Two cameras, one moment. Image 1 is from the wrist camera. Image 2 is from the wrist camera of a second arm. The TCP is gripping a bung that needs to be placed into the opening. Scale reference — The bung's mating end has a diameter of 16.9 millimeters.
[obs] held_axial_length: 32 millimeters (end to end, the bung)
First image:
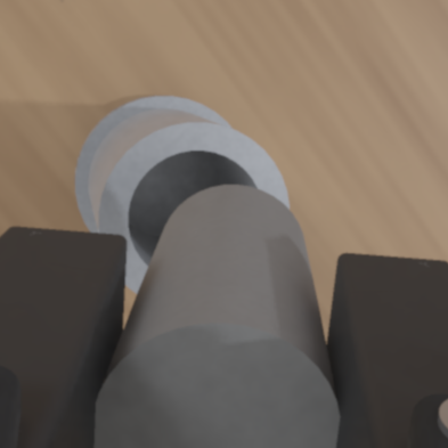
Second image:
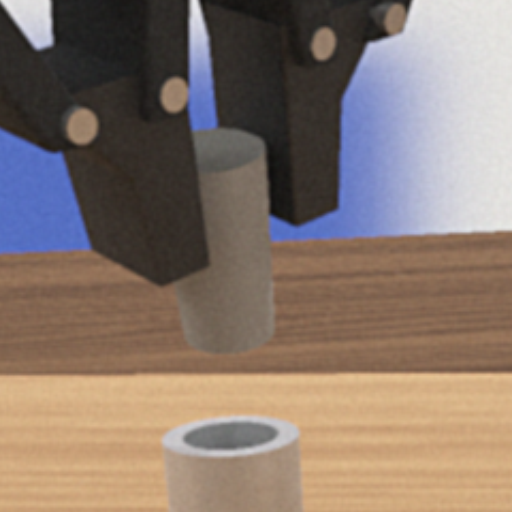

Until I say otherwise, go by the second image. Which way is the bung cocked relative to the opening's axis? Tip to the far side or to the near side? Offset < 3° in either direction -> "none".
far side
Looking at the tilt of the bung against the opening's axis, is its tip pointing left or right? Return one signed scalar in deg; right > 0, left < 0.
2.3
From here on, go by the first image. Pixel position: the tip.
[233, 252]
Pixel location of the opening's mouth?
[197, 217]
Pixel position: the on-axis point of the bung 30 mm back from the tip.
[218, 416]
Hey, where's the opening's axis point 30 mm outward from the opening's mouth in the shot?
[246, 271]
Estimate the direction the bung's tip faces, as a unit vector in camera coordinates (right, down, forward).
[-0.06, -0.32, 0.94]
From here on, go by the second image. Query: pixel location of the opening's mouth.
[230, 435]
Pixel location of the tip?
[229, 330]
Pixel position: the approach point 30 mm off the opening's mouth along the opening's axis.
[217, 264]
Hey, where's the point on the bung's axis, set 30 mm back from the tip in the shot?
[209, 163]
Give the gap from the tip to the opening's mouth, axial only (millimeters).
19 mm
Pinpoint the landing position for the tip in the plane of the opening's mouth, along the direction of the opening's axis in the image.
[237, 434]
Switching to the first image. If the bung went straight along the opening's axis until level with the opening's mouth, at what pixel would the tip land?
[204, 222]
